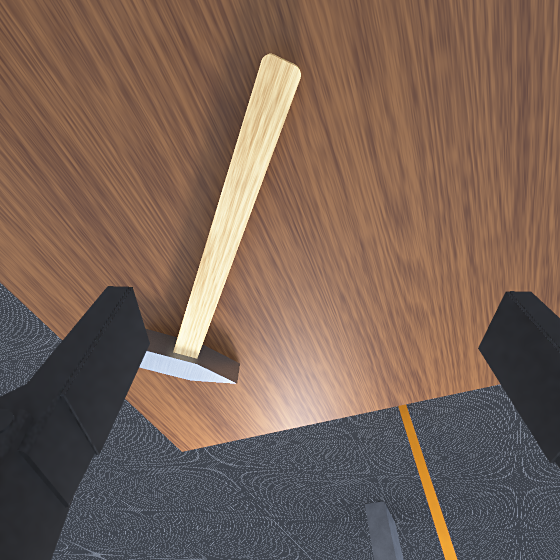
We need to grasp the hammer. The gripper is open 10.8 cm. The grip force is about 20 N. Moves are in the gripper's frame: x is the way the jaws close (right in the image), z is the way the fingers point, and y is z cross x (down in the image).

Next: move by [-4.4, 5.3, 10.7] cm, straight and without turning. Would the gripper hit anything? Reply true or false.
false

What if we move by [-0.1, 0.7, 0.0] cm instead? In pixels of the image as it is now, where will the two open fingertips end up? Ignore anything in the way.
[145, 332] and [480, 337]

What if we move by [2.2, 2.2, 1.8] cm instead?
[226, 328] and [502, 332]

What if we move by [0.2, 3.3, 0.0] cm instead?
[168, 385] and [463, 389]
